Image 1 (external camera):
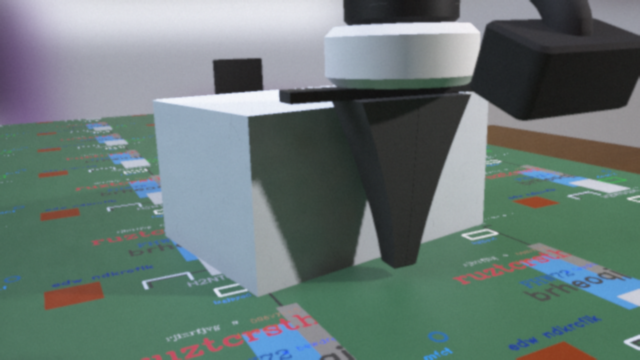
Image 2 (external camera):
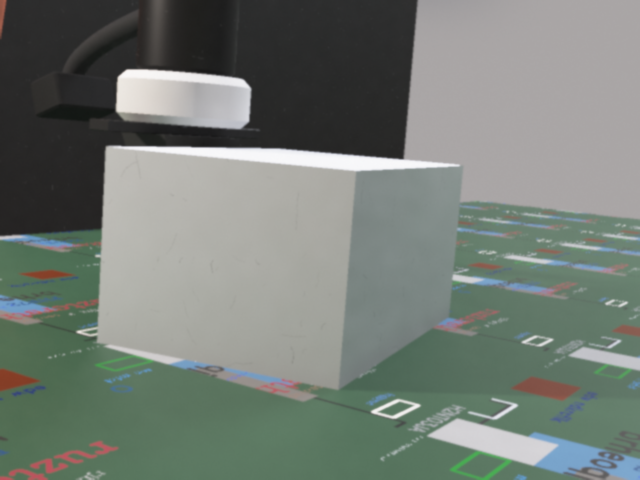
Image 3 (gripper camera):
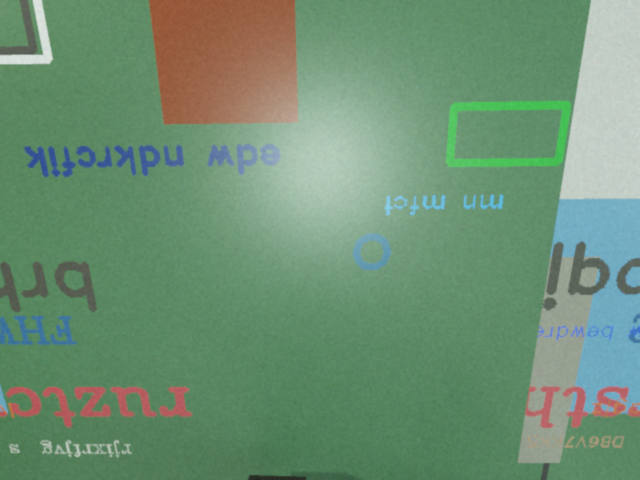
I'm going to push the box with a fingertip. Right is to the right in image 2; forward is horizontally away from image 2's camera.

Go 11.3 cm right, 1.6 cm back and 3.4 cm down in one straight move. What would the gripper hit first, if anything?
The box
